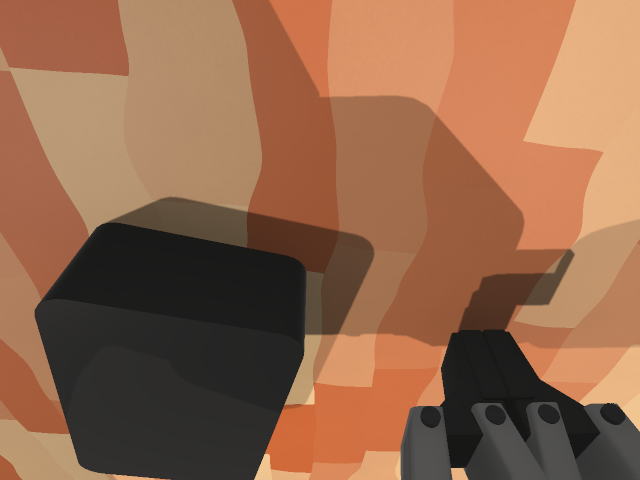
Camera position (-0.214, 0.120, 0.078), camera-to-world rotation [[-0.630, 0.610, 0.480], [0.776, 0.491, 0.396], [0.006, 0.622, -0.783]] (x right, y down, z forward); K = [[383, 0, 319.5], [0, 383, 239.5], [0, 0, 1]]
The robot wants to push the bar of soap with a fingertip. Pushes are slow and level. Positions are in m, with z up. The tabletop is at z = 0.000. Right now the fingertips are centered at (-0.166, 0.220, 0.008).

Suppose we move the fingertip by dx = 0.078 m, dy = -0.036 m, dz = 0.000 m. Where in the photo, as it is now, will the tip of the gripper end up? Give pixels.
(238, 414)

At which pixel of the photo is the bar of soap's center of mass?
(185, 376)

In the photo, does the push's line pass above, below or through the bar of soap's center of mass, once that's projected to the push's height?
Below it

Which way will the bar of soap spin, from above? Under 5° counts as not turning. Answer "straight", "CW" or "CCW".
CW

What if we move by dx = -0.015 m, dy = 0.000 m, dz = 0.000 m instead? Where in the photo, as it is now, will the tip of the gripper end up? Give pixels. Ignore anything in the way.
(516, 326)

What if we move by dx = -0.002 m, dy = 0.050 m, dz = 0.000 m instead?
(566, 401)
